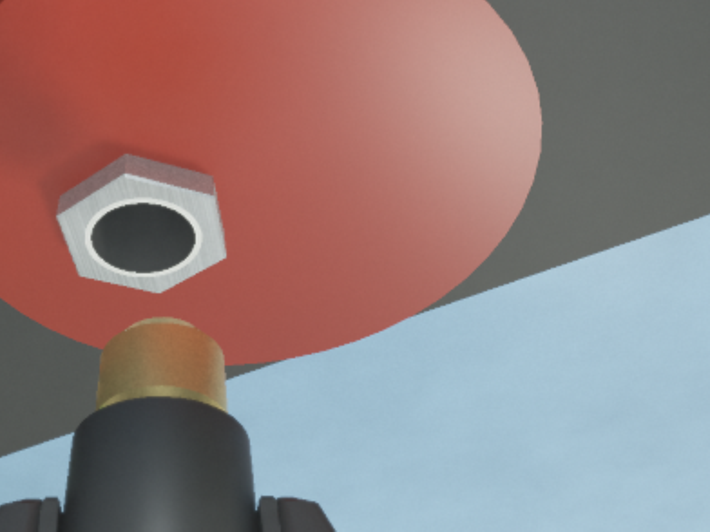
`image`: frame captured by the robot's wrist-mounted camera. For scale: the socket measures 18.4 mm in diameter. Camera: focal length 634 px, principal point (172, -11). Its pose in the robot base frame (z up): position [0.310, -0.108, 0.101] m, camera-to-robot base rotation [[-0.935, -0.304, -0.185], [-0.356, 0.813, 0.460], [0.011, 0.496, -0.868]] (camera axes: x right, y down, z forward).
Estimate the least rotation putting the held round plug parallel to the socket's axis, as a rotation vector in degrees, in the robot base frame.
[-1, -1, 0]
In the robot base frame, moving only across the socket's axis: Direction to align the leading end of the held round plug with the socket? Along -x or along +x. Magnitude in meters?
0.0032 m +x
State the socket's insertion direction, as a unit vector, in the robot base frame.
[0.00, 0.00, -1.00]
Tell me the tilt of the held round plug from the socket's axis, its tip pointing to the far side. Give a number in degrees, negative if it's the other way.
2
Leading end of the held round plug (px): (162, 343)
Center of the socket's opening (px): (143, 239)
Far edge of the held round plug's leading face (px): (161, 369)
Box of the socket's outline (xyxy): [91, 202, 195, 273]
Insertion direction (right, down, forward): [-0.01, -0.50, 0.87]
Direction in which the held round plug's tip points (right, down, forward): [0.00, -0.47, 0.88]
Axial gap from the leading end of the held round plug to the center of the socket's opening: 0.0188 m
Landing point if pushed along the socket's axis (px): (162, 238)
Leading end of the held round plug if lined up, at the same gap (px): (139, 344)
